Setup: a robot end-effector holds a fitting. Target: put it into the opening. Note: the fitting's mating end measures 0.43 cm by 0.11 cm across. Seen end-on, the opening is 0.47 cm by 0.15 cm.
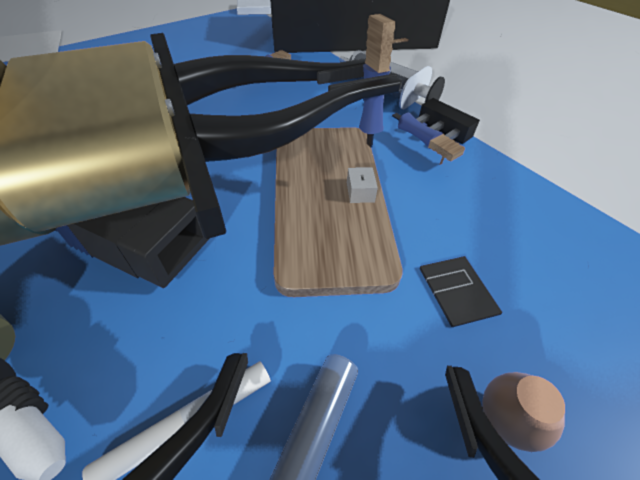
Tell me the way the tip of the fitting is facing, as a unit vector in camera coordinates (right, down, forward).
[0.01, 0.70, 0.72]

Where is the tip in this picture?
(369, 145)

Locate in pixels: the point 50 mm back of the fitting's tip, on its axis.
(380, 27)

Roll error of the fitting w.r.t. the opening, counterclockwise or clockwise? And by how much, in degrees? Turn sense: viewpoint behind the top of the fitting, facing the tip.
Hard to tell from this view: probably between 12° clockwise and 32° counterclockwise. A closer look or another angle would help.

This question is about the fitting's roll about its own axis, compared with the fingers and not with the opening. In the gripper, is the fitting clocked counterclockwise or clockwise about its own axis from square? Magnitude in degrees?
Hard to tell from this view: probably between 26° clockwise and 18° counterclockwise. I'd look again from closer, or from another side.

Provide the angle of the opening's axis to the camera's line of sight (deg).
50°

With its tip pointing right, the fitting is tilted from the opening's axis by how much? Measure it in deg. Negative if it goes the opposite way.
3

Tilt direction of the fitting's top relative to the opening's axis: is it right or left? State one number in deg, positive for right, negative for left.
-3

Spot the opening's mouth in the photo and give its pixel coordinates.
(362, 177)

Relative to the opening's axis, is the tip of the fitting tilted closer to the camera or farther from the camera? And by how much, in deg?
Closer, 4°

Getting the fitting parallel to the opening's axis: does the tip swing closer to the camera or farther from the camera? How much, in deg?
Farther, 4°

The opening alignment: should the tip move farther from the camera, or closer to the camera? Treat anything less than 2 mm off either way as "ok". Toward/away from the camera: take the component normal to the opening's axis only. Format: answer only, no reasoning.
ok

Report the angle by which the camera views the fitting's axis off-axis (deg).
59°

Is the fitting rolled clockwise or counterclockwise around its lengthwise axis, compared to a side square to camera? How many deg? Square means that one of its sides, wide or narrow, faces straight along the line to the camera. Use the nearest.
Hard to tell from this view: probably between 19° counterclockwise and 63° counterclockwise. A closer look or another angle would help.

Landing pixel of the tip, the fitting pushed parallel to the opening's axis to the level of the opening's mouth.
(364, 178)
